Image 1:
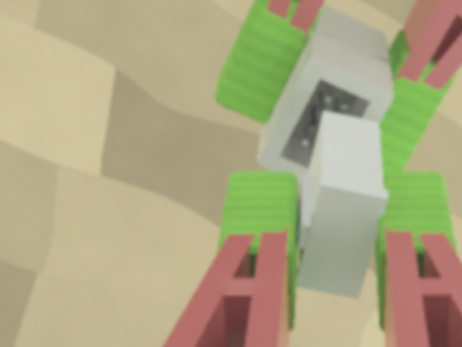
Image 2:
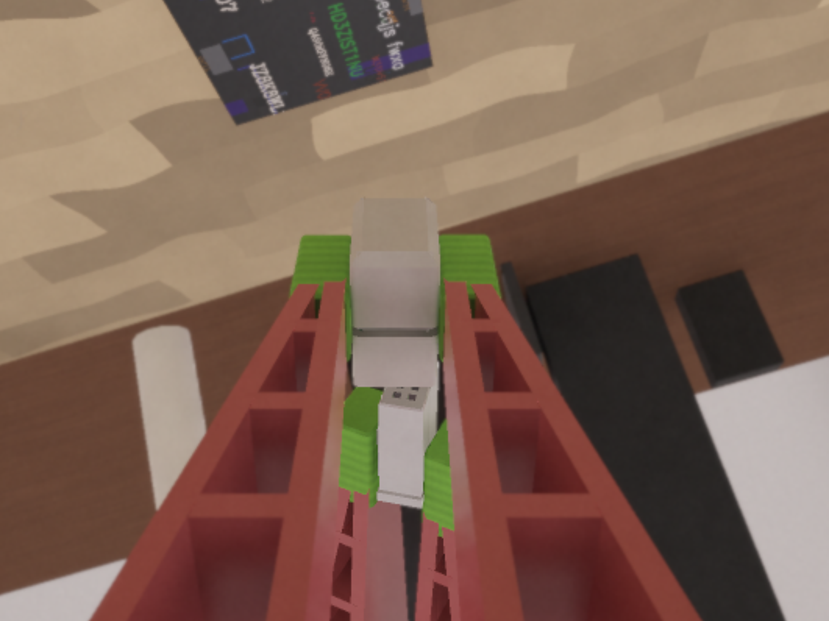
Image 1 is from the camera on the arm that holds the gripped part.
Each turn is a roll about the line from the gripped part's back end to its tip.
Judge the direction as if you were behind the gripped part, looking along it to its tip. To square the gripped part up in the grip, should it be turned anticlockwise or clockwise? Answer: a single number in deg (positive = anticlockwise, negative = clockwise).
+13
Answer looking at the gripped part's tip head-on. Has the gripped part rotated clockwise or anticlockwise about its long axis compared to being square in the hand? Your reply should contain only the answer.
anticlockwise
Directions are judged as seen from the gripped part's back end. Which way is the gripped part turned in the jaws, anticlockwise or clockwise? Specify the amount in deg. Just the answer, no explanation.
clockwise, 13 degrees
